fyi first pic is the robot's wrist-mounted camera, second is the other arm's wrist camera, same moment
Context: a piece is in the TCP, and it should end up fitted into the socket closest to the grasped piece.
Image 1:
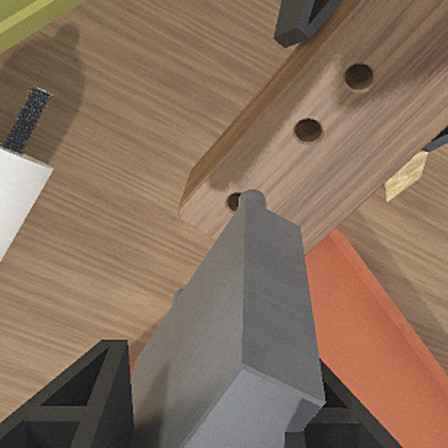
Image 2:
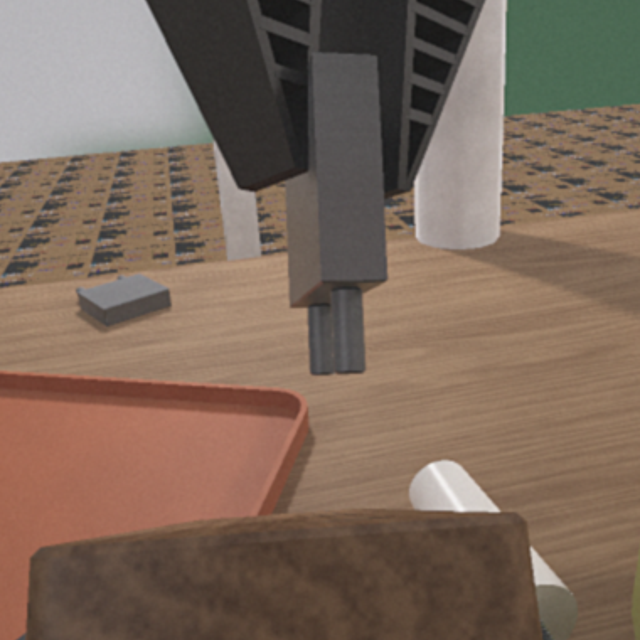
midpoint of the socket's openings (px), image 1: (272,169)
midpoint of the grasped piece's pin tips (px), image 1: (218,250)
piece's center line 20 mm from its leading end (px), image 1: (212,313)
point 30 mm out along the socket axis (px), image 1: (261,255)
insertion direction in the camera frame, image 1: [0.10, -0.46, 0.88]
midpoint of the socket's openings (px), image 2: (317,513)
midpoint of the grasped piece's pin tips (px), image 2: (335,374)
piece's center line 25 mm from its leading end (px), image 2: (329,245)
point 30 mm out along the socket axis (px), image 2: (308,339)
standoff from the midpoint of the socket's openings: 24.9 mm
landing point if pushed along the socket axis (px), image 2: (343,510)
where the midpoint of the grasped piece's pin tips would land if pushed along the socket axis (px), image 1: (233,180)

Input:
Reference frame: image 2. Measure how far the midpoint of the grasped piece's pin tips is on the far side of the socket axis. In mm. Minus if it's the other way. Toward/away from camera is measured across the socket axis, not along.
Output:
9.2

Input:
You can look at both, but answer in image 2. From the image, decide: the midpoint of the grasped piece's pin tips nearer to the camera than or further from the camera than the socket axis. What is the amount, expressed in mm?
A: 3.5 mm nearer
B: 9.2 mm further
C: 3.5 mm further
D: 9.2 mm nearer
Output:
B

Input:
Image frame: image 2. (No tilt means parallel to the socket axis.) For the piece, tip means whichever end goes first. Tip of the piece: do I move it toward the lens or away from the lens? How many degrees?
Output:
Toward the lens, 10°

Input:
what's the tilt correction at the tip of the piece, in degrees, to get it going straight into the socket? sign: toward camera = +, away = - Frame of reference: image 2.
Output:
+10°

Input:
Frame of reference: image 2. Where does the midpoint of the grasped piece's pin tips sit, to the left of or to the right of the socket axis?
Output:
right

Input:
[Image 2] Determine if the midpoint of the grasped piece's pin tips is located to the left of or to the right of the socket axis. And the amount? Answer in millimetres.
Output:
4.6 mm right

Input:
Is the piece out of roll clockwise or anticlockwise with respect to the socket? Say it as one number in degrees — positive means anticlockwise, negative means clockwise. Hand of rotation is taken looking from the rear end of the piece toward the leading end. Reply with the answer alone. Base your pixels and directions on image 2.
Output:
6

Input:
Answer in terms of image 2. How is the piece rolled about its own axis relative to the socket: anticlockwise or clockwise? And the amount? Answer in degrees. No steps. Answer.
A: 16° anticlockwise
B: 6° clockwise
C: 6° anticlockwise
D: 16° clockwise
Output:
C

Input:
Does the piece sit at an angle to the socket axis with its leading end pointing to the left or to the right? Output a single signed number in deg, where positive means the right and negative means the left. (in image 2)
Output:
-1

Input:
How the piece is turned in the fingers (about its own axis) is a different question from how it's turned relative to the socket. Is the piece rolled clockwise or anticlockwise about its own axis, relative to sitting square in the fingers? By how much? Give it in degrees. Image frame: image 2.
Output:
31° clockwise
